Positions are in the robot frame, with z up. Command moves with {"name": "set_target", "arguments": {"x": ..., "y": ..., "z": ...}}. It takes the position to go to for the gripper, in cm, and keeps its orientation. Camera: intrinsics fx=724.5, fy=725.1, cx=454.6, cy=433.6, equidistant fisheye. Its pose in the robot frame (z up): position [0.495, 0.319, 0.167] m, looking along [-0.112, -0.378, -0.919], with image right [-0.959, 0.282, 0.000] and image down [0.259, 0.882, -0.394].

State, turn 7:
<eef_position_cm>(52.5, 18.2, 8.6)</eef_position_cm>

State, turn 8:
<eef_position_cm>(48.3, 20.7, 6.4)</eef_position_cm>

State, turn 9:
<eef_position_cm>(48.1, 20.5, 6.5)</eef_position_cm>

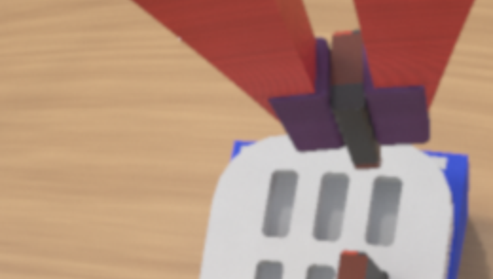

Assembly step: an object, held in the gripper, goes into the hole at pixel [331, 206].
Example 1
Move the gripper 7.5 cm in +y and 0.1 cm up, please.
{"name": "set_target", "arguments": {"x": 48.1, "y": 28.0, "z": 6.6}}
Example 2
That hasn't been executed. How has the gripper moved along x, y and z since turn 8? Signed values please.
(-0.2, -0.2, 0.1)
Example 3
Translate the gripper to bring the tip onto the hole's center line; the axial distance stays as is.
{"name": "set_target", "arguments": {"x": 49.6, "y": 20.9, "z": 6.0}}
